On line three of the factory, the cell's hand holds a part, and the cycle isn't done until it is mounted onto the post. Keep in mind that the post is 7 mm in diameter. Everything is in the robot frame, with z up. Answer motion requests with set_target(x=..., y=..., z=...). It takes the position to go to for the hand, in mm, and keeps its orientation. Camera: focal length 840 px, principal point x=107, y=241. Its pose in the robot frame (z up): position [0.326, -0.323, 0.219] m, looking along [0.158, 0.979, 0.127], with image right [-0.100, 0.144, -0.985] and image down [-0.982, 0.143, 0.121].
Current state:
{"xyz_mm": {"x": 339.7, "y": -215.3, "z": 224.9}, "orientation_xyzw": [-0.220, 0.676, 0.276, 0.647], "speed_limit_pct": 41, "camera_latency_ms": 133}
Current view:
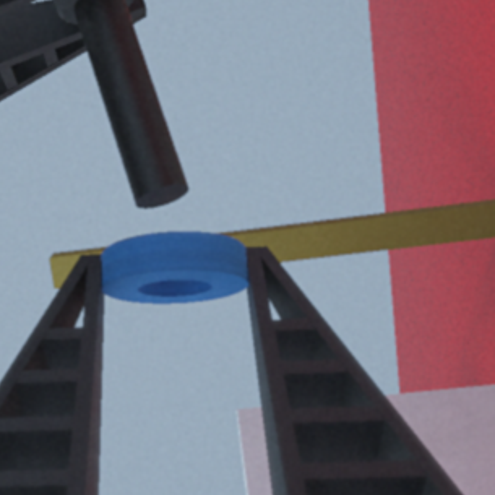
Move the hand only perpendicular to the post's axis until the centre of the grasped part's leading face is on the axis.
set_target(x=340.2, y=-218.1, z=224.1)
